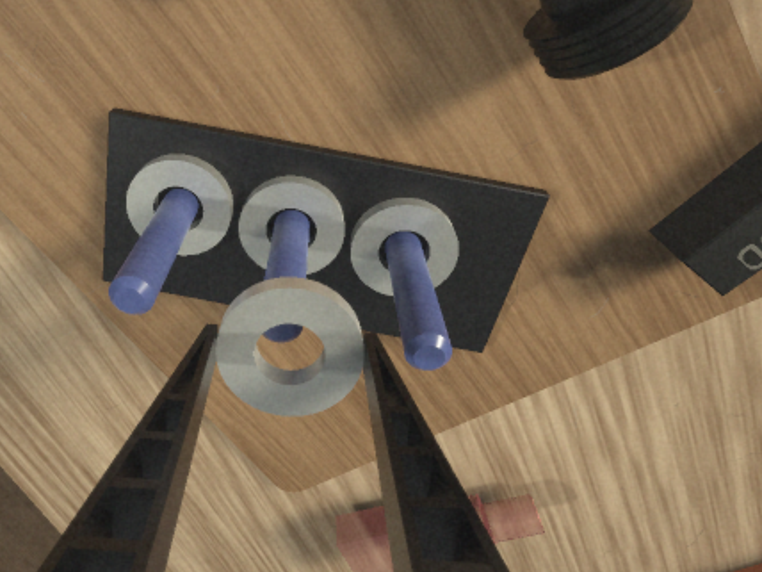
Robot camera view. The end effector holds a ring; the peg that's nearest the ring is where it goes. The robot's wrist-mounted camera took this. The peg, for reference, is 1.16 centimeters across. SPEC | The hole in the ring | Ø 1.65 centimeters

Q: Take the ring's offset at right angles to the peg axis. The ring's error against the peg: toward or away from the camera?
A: Away
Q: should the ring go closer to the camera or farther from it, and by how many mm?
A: closer to the camera, 1.3 mm
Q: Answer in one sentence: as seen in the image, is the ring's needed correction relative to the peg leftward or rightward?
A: Its needed correction is leftward.
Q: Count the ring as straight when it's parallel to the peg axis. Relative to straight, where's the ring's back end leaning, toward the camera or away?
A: It's leaning toward the camera.
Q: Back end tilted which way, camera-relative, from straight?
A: Toward the camera.
